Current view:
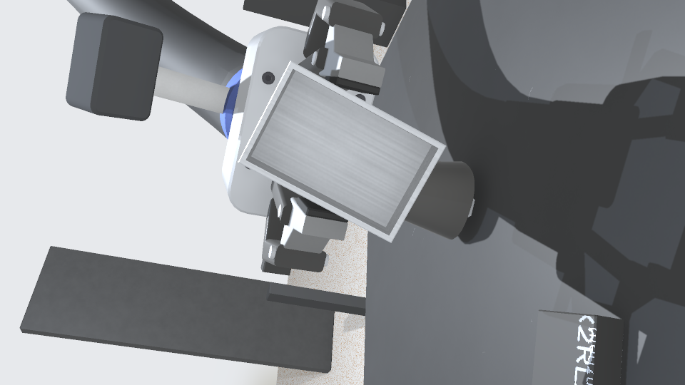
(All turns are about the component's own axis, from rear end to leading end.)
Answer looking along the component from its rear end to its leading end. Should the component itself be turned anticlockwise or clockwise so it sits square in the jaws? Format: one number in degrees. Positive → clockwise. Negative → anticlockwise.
15

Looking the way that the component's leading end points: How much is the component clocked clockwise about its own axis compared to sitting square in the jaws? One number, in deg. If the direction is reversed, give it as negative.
-15

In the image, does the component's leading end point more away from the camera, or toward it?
Toward
